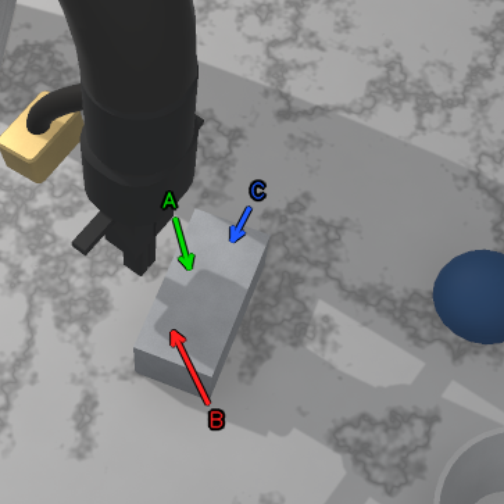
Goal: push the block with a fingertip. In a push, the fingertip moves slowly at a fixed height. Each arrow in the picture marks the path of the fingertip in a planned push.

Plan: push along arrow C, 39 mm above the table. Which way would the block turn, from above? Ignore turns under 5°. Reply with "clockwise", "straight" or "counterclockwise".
straight
